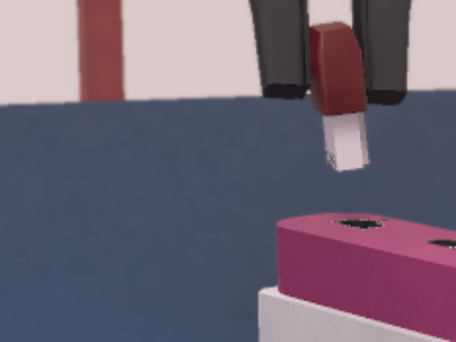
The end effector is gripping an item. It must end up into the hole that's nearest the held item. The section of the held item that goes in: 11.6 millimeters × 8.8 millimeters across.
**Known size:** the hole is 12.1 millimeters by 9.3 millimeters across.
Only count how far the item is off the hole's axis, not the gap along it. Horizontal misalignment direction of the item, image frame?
left
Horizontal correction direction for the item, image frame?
right
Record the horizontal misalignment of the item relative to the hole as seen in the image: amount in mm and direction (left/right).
3.1 mm left
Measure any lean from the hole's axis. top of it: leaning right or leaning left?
left
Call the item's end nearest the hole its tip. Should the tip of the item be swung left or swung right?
It should be swung left.
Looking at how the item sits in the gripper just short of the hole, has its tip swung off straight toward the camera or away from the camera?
Its tip has swung 4° away from the camera.
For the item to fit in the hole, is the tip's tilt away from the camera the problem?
Yes
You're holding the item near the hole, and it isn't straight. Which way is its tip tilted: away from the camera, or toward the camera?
away
